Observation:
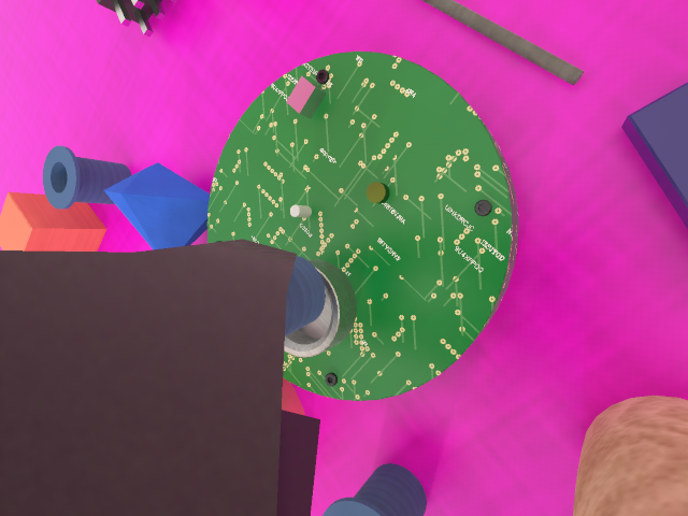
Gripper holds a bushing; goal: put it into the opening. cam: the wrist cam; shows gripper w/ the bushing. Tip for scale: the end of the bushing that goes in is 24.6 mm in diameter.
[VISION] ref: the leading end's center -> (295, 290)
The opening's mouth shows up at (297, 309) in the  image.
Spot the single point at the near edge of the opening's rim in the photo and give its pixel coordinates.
(327, 302)
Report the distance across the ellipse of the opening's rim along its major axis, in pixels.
73 px
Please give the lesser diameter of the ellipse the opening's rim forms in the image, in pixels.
58 px
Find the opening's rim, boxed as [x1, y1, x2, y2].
[268, 273, 328, 345]
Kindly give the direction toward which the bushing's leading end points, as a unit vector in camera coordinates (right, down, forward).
[0.51, -0.17, 0.84]
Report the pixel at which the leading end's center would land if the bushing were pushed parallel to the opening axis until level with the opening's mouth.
(301, 289)
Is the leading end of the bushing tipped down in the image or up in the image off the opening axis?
Up
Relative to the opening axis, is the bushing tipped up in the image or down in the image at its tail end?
Down
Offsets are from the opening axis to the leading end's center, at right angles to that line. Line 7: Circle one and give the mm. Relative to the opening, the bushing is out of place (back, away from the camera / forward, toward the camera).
Forward, toward the camera, 4 mm
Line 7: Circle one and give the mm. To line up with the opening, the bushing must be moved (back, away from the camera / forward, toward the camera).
Back, away from the camera, 4 mm
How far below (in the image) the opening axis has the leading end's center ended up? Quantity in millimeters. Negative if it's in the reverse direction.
-7
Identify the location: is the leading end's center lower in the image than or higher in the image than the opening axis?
Higher
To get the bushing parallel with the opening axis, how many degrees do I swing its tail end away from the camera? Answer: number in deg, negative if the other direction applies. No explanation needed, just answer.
-4
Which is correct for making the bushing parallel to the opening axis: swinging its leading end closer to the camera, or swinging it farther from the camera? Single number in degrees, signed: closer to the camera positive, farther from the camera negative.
-4
